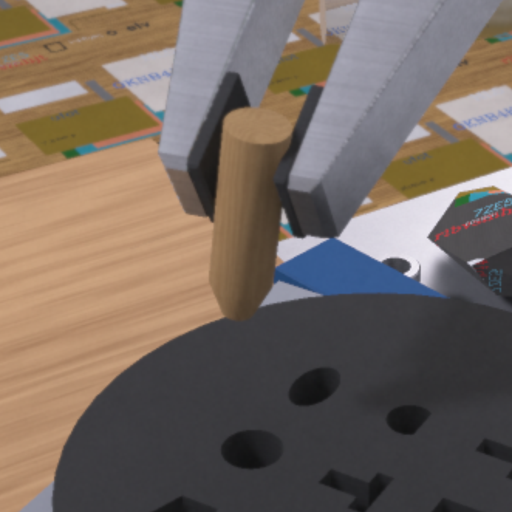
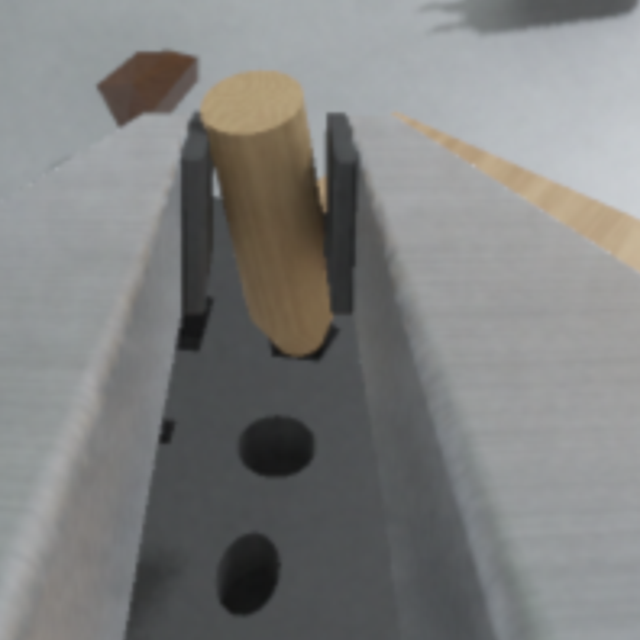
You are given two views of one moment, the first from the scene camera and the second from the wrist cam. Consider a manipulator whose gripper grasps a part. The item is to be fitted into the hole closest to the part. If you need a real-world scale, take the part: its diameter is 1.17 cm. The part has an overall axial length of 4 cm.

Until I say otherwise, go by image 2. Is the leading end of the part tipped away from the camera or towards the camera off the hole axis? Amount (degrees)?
1° towards
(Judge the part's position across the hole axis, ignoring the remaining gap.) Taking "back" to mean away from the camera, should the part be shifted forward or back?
back
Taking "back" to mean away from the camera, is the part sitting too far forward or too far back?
too far forward
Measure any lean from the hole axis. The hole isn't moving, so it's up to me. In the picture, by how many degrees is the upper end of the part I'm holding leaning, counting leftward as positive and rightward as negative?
7°
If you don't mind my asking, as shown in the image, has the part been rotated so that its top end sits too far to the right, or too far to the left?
Its top end sits 7° too far to the left.
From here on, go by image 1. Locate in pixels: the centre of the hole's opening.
(252, 449)
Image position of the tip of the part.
(237, 310)
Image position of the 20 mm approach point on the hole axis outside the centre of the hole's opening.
(249, 364)
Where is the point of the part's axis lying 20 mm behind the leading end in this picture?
(247, 222)
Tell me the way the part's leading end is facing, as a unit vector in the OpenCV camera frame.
[-0.18, 0.79, 0.58]
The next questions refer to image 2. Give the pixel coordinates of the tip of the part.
(300, 338)
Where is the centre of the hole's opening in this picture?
(276, 446)
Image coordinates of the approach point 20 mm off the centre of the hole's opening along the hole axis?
(274, 362)
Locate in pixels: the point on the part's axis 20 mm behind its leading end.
(278, 230)
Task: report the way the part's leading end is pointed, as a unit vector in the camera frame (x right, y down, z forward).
[0.17, 0.81, 0.56]
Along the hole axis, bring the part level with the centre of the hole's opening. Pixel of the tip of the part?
(301, 464)
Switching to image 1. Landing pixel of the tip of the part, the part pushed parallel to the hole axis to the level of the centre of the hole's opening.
(241, 434)
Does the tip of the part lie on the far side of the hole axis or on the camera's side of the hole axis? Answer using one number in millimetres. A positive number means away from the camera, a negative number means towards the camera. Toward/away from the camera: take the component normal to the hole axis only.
4.6
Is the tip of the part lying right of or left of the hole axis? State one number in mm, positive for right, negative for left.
-1.9
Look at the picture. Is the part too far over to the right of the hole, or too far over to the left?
left
